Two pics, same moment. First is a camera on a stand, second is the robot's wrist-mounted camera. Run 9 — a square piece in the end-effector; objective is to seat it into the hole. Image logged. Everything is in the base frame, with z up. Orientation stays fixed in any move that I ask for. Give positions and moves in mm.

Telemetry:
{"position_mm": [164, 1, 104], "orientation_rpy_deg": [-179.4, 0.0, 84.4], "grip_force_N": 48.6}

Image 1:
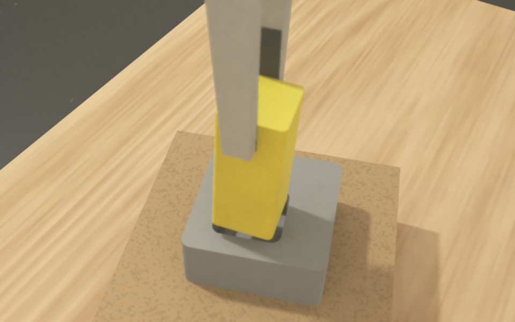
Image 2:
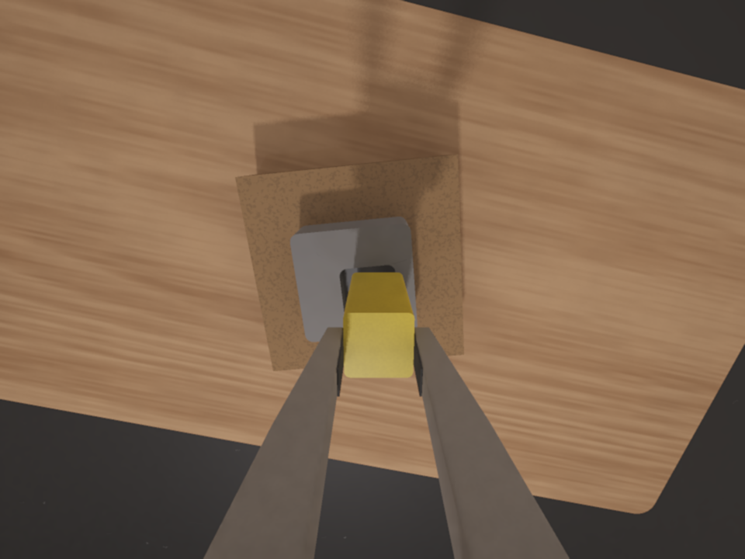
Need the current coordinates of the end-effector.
[164, 1, 104]
